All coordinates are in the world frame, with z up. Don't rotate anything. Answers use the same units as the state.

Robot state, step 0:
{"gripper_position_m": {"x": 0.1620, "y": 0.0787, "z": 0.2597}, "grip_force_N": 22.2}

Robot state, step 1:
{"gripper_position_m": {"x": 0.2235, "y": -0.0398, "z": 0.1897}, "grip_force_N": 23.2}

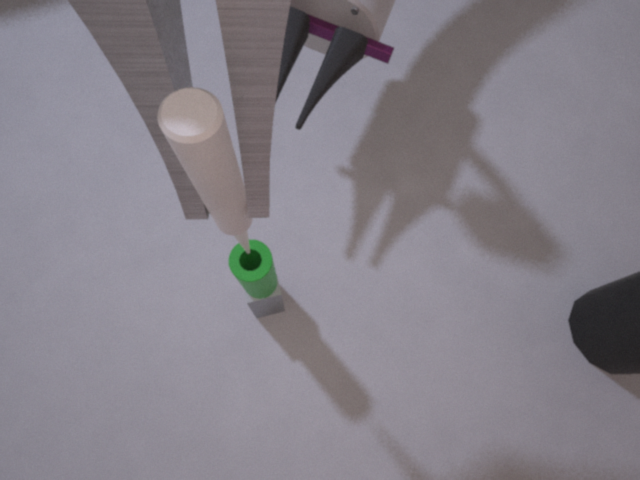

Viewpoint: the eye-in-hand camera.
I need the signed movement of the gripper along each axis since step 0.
{"x": 0.0615, "y": -0.1185, "z": -0.0700}
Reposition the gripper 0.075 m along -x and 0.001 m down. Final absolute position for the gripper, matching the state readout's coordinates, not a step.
{"x": 0.1485, "y": -0.0398, "z": 0.1887}
